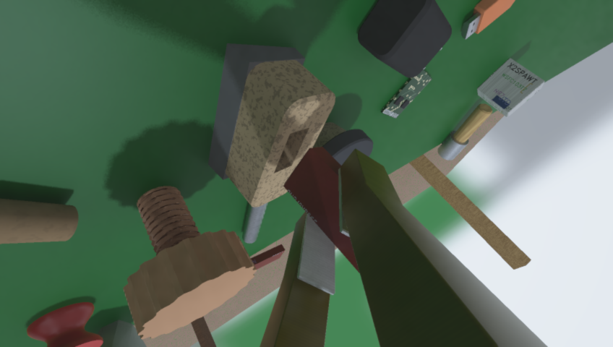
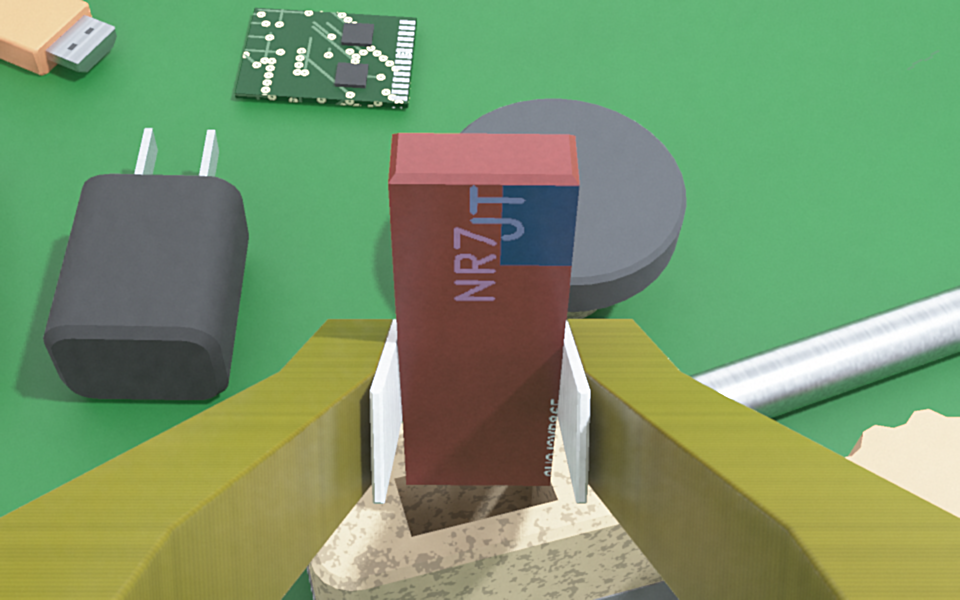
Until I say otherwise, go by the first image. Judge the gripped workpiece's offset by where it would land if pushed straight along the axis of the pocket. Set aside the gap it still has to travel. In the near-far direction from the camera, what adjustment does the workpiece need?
Move it farther from the camera.
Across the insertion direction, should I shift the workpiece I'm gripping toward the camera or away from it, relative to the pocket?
I should shift it away from the camera.
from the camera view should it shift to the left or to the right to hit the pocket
to the right
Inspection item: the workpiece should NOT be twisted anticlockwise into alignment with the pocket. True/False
False
